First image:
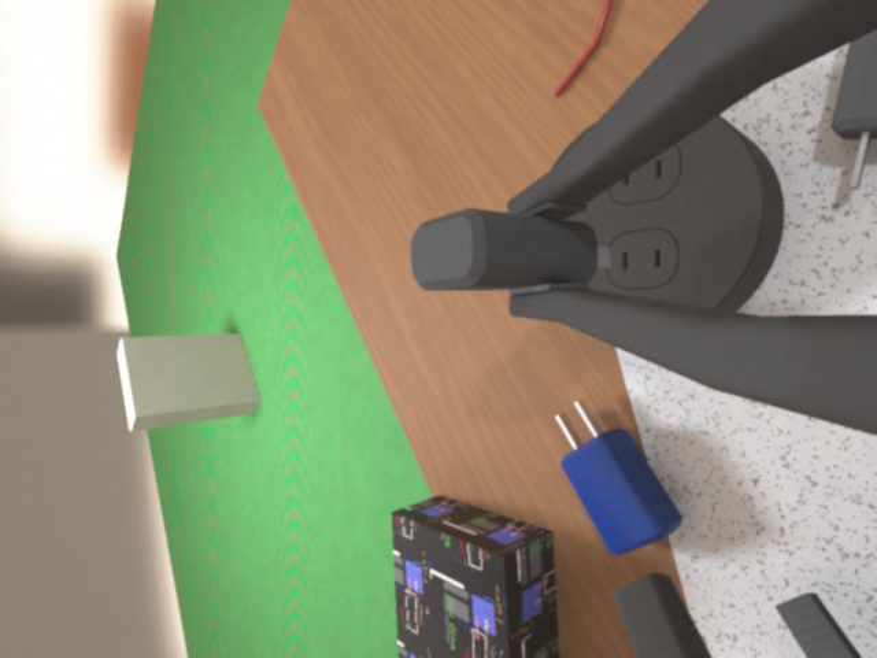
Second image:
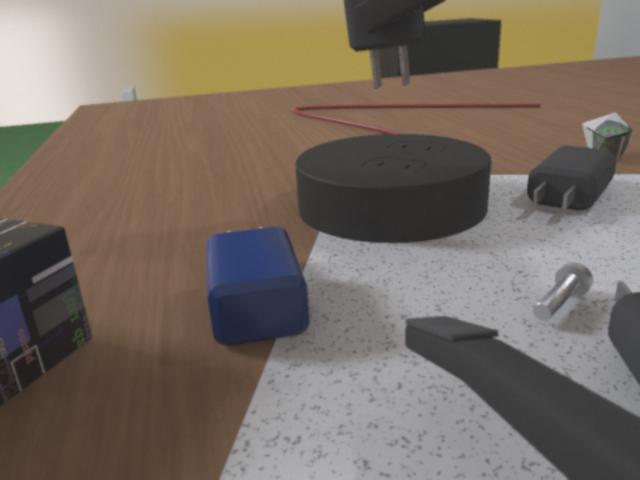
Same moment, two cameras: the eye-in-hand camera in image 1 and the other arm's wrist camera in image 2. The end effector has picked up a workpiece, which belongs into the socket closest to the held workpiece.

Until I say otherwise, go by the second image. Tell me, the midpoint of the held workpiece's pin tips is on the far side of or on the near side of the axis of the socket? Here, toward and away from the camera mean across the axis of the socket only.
Near side

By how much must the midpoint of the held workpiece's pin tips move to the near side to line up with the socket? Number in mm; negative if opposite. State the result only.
-2.5
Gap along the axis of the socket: 35.4 mm
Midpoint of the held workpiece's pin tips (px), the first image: (592, 259)
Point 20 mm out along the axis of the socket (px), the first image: (614, 255)
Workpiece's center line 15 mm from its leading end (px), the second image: (388, 49)
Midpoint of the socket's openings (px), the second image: (393, 164)
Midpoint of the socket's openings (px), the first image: (640, 259)
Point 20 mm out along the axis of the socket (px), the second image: (393, 121)

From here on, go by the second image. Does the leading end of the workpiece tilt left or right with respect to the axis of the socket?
Right

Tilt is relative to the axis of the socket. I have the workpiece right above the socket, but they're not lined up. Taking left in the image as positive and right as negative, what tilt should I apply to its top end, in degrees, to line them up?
-6°
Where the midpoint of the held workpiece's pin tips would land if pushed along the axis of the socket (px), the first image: (640, 266)
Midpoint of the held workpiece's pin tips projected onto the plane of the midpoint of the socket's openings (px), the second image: (392, 166)
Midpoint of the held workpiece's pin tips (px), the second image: (392, 86)

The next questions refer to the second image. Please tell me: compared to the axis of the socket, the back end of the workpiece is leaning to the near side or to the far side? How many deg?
Far side, 1°

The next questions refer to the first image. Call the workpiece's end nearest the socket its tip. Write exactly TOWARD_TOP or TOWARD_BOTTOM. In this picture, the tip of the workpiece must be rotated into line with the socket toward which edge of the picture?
TOWARD_BOTTOM

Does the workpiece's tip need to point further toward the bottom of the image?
Yes
